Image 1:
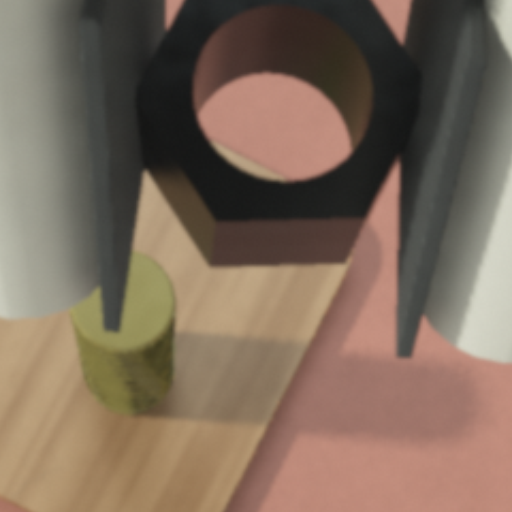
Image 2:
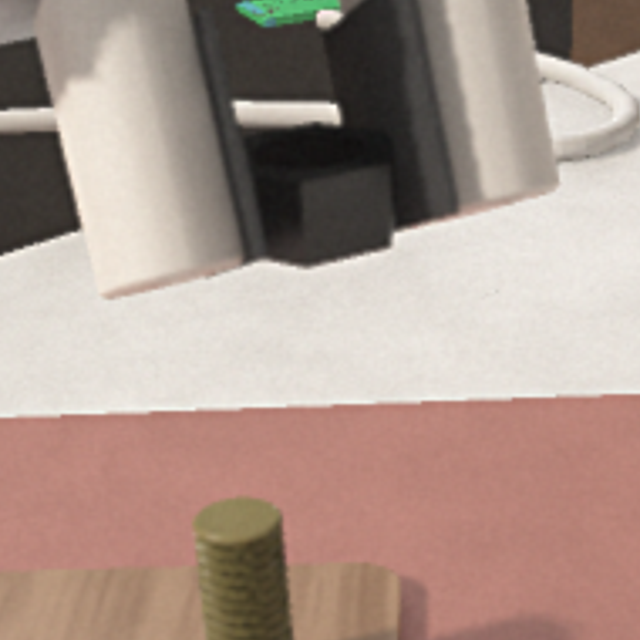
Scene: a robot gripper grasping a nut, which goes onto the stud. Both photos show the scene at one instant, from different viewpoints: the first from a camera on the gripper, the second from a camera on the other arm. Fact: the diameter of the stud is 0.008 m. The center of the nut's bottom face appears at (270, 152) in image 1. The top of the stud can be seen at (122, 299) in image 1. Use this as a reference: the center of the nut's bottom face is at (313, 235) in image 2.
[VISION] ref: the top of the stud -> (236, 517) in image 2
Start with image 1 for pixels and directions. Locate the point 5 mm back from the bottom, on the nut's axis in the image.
(279, 109)
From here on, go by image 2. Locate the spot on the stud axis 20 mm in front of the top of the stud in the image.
(213, 295)
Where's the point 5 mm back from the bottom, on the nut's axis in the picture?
(310, 173)
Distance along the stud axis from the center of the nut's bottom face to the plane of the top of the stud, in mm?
23.2 mm
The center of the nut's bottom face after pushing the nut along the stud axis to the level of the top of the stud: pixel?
(331, 493)
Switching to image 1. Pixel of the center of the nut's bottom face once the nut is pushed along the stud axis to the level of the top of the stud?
(243, 302)
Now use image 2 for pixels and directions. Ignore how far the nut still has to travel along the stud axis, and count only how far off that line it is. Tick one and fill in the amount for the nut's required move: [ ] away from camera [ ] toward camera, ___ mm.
Toward camera, 2.9 mm
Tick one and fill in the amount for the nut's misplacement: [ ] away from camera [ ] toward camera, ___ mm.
Away from camera, 2.9 mm
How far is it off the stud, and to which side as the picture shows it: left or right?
8.3 mm to the right
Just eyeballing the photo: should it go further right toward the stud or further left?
It should go further left.
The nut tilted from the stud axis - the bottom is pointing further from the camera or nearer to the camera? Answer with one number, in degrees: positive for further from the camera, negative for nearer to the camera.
+2
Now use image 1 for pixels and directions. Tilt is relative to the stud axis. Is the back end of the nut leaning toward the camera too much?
Yes
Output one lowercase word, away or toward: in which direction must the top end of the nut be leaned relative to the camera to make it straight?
away
